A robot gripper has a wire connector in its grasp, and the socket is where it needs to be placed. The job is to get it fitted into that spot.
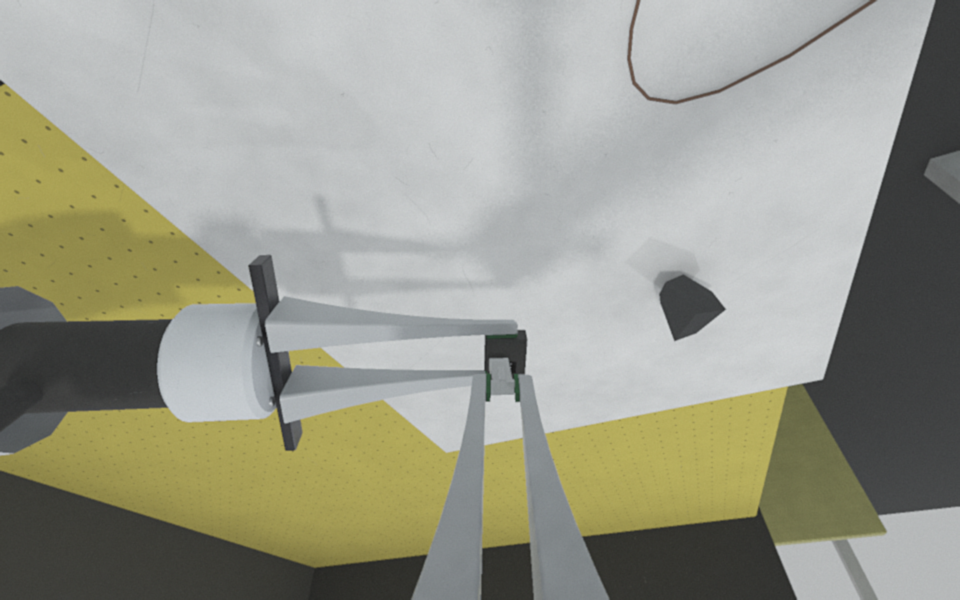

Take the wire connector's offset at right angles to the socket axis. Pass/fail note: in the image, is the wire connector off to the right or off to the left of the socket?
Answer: Off to the left
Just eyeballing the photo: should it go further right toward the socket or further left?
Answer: It should go further right.
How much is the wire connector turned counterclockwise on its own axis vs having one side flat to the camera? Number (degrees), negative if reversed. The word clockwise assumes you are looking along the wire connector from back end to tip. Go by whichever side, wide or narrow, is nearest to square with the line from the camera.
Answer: -9
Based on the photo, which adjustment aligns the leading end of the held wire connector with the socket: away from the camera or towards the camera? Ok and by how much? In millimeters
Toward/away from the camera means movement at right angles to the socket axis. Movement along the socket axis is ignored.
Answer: 3 mm away
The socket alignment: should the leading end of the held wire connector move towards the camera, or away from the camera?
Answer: Away
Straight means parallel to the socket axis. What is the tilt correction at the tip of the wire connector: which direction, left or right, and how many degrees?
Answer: Right, 3°
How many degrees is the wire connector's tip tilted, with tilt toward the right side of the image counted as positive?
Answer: -3°
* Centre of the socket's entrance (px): x=506, y=367
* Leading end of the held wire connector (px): x=498, y=363
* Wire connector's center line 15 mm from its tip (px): x=501, y=381
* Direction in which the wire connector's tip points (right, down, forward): [-0.05, -0.40, 0.91]
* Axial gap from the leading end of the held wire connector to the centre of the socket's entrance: 1 mm
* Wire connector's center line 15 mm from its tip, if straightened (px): x=499, y=381
